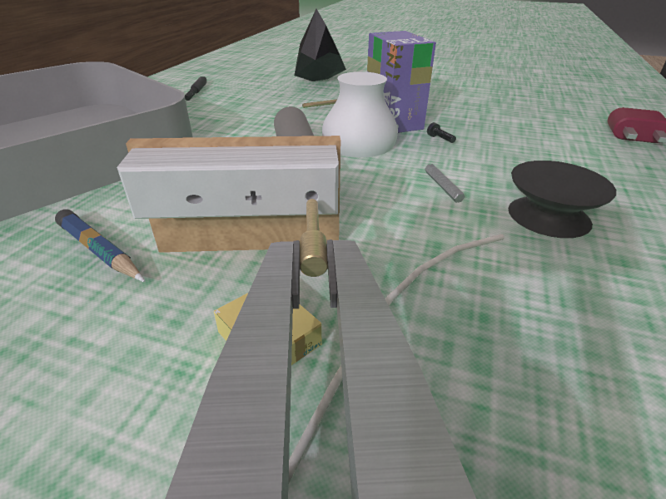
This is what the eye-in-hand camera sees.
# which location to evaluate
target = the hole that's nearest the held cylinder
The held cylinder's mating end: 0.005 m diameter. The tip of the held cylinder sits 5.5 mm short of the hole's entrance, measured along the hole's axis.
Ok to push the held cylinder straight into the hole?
Yes. It's lined up and straight, so guide it straight in.
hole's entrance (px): x=311, y=196
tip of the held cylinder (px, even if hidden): x=312, y=203
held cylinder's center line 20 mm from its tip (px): x=312, y=228
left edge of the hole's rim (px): x=305, y=196
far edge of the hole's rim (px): x=312, y=202
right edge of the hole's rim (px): x=318, y=196
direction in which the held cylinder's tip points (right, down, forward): [-0.05, -0.60, 0.80]
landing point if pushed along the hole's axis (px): x=311, y=196
